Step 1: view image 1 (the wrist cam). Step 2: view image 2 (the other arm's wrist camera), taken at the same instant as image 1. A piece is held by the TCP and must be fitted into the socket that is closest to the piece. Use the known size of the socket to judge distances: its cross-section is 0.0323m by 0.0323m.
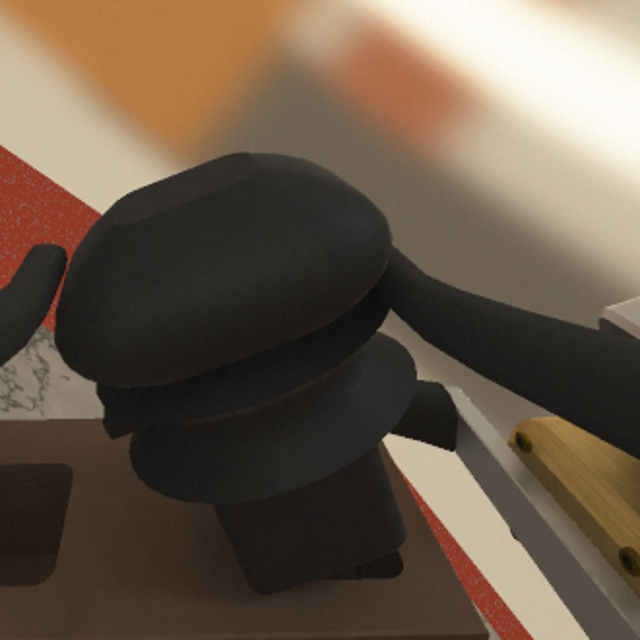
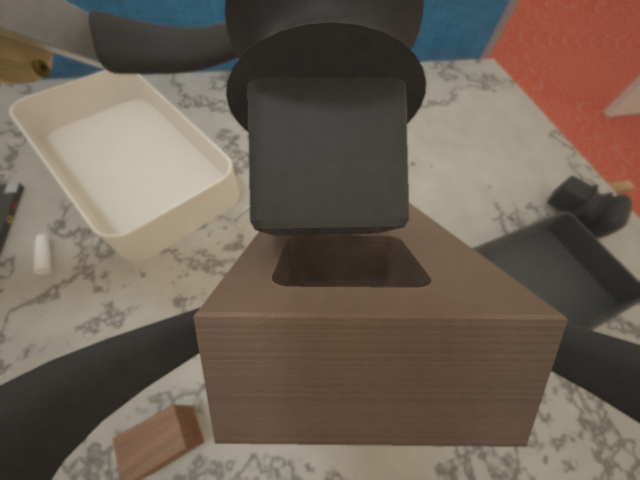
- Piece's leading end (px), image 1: (308, 507)
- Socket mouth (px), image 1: (305, 511)
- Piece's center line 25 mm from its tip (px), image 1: (271, 412)
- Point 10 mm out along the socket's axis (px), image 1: (307, 473)
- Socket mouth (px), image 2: (347, 255)
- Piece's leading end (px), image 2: (327, 231)
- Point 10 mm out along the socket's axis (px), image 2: (348, 215)
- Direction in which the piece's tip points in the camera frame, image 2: [0.02, 1.00, -0.02]
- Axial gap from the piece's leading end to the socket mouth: 5.7 mm
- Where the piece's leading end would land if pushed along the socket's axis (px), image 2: (327, 254)
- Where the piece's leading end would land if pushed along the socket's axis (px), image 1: (307, 530)
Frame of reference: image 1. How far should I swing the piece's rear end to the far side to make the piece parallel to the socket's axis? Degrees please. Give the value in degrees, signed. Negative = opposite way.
8
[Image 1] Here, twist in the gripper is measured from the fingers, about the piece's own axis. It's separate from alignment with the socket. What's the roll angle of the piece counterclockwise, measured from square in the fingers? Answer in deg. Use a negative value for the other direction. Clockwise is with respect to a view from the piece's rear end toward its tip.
3
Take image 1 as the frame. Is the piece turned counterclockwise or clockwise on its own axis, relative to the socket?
Counterclockwise
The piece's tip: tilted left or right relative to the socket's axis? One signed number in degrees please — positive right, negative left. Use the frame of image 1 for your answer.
19
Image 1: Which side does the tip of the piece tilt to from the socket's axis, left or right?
Right
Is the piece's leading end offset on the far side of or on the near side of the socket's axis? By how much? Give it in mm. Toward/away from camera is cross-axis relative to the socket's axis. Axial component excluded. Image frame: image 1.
4.8 mm to the near side
